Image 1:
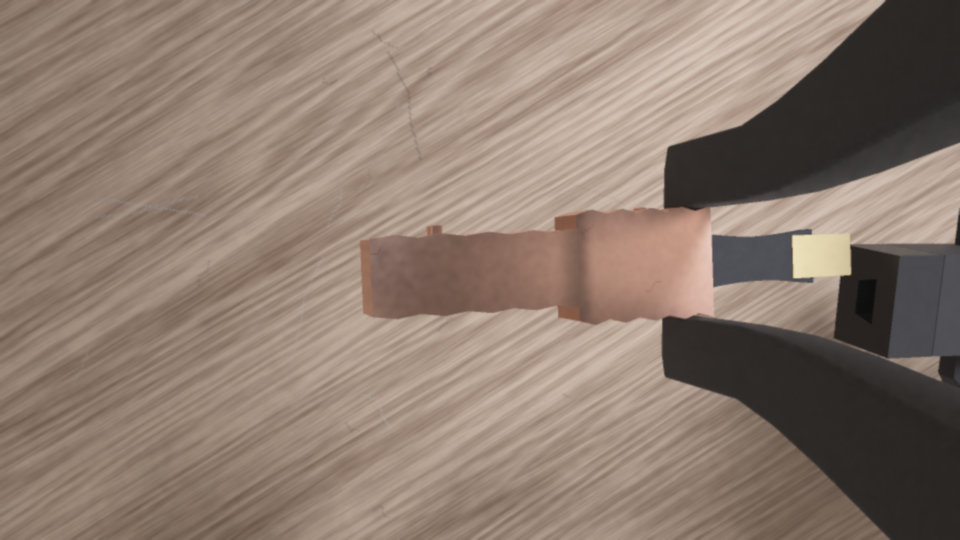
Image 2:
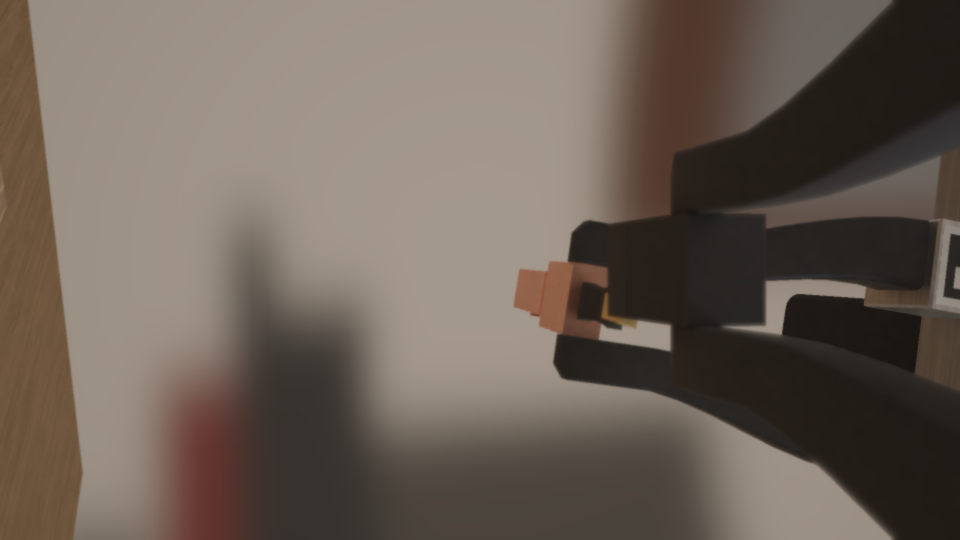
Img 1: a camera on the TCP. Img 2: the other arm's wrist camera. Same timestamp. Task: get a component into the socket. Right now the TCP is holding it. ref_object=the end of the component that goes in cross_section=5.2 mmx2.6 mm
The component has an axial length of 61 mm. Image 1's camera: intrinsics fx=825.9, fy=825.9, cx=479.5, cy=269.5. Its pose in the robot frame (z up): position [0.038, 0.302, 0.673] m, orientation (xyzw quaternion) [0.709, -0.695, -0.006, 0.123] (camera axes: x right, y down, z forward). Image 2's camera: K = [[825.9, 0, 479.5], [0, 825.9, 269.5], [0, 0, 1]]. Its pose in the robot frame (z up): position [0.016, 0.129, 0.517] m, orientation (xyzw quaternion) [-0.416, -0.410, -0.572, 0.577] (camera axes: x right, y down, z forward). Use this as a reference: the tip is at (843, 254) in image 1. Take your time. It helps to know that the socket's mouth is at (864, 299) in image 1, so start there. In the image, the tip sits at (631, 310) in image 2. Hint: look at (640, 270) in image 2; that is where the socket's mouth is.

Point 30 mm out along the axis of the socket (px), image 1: (656, 304)
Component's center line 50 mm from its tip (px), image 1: (468, 272)
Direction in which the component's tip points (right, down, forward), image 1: [0.96, -0.05, 0.29]
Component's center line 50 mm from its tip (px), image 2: (543, 292)
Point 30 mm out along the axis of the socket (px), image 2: (571, 270)
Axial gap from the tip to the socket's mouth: 4 mm
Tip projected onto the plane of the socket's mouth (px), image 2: (643, 312)
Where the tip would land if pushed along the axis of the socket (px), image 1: (872, 253)
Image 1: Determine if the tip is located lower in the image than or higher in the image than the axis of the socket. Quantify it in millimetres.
Higher, 6 mm
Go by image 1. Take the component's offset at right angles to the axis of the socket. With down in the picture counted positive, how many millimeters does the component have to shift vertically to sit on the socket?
6 mm
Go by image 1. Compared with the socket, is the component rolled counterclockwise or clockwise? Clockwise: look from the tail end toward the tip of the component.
Counterclockwise
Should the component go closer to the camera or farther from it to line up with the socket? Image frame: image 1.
Farther
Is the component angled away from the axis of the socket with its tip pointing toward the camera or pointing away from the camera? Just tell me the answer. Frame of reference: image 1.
Away
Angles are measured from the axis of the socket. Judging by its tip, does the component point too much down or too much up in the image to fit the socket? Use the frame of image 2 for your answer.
down
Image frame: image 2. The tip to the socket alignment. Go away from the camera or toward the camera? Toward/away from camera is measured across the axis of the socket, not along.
Toward
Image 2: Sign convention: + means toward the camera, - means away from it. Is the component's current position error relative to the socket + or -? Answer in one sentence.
The error is -.
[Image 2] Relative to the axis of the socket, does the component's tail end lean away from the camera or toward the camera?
Away
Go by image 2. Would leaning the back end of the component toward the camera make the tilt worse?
No
